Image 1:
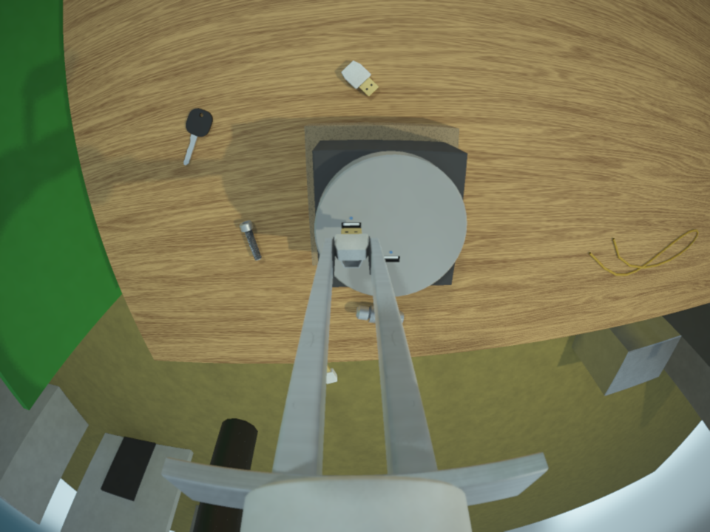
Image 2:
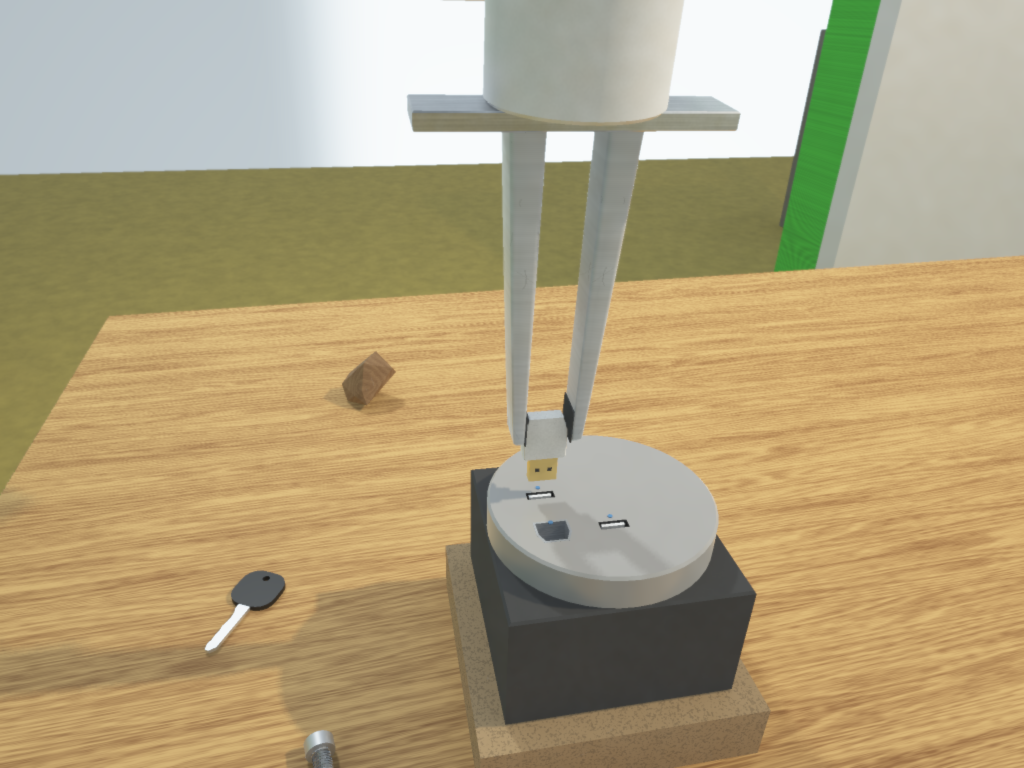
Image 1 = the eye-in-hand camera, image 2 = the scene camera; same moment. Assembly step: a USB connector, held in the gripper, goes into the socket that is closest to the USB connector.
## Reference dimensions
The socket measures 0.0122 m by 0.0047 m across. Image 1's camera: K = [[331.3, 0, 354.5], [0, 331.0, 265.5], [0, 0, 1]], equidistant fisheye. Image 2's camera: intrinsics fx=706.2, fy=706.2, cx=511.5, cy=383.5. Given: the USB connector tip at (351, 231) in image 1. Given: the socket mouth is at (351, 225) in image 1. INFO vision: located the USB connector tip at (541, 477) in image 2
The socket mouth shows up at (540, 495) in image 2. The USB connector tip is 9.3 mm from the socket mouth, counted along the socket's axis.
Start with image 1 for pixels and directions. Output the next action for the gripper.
It's lined up and straight, so guide it straight in.
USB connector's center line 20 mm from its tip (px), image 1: (351, 245)
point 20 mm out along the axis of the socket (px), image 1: (351, 238)
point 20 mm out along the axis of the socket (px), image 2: (542, 456)
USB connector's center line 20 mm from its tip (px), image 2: (543, 437)
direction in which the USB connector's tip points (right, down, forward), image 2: [-0.03, 0.88, 0.48]
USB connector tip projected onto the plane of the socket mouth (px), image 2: (540, 495)
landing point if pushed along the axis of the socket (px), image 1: (351, 226)
